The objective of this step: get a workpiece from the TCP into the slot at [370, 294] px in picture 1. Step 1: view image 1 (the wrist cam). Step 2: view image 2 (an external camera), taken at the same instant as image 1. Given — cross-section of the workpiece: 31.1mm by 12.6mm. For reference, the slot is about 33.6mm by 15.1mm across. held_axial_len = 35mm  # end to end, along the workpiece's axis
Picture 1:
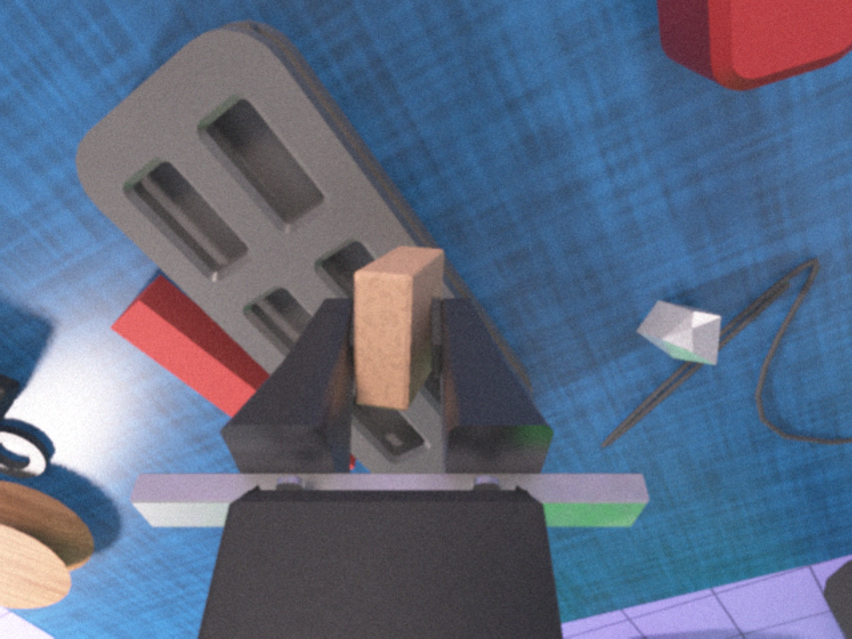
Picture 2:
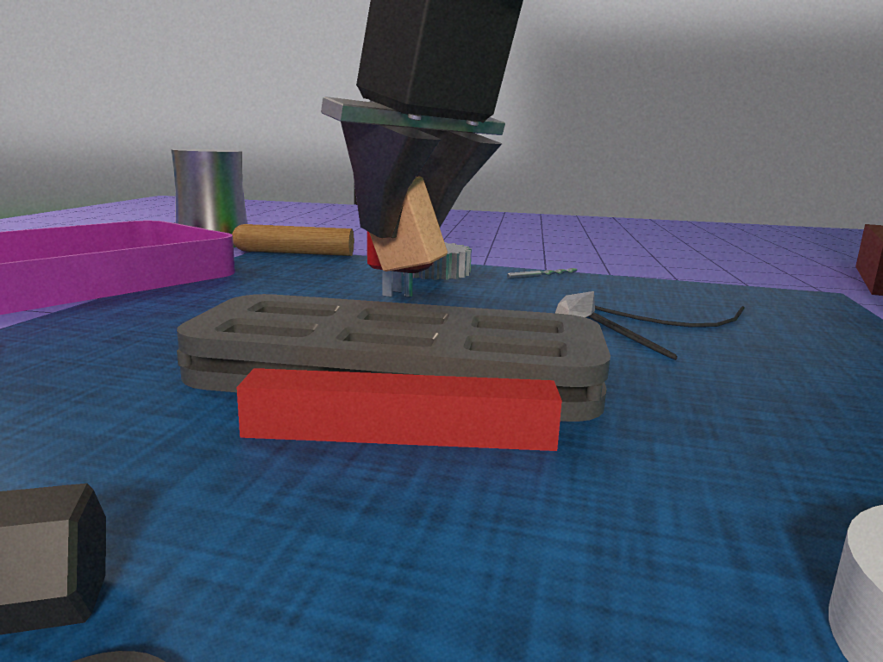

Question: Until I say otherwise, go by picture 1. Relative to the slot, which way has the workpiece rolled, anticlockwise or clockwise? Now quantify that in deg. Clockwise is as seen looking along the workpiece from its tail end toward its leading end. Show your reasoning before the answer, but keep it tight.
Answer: Across its leading end, its midline runs from (400, 301) to (438, 305)
Matched to the slot, that would run from (403, 312) to (435, 294)
So it's rolled about 34° clockwise
Final answer: Clockwise, 34°
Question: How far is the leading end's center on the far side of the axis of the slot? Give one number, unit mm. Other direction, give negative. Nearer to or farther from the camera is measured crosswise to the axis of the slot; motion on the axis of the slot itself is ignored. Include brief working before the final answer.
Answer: Picture 1: leading end at (419, 303), slot at (370, 294)
Picture 2: leading end at (415, 263), slot at (403, 315)
Let g be the gap along the axis, d the offset away from picture 1's camera, and s the offset to the right in picture 1
s ≈ 14.3 mm
In picture 1 it looks -0.2 mm out along the axis: 0.52 g + 0.85 d - 0.07 s = -0.2
In picture 2 it looks 23.1 mm out along the axis: 0.96 g - 0.21 d + 0.16 s = 23.1
Solving: g = 19.3 mm, d = -10.9 mm
Final answer: -10.9
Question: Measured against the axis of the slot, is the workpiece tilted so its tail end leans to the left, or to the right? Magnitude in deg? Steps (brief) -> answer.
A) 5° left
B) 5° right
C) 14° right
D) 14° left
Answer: Leading end at (419, 303)
30 mm back along its center line: (387, 337)
If it were straight, that would be at (415, 372)
The difference has a component of 32.8 px to the left
At about 4.42 px/mm, that's 32.8 / 4.42 = 7.4 mm
Its tail end leans asin(7.4 / 30) = 14° that way, so its leading end points to the right
Final answer: D
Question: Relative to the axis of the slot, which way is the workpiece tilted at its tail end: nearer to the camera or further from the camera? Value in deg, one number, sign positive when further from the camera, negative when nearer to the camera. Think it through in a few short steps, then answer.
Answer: Leading end at (419, 303)
30 mm back along its center line: (387, 337)
If it were straight, that would be at (415, 372)
The difference has a component of 26.3 px nearer to the camera
At about 3.52 px/mm, that's 26.3 / 3.52 = 7.5 mm
Its tail end leans asin(7.5 / 30) = 14° that way, so its leading end points further from the camera
Final answer: -14
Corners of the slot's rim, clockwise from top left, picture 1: (317, 266), (357, 241), (421, 321), (383, 342)
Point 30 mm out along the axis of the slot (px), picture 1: (359, 352)
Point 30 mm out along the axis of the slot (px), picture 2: (404, 245)
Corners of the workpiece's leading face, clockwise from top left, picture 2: (385, 271), (401, 263), (446, 255), (430, 263)
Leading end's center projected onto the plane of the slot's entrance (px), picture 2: (414, 305)
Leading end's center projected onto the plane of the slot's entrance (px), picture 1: (421, 270)
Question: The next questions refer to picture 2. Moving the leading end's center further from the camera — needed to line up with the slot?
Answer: No
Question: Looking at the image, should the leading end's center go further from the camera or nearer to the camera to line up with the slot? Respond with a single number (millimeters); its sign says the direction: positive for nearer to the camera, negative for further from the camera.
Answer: +17.5
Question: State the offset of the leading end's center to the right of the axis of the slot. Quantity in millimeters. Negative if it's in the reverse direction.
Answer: +4.6
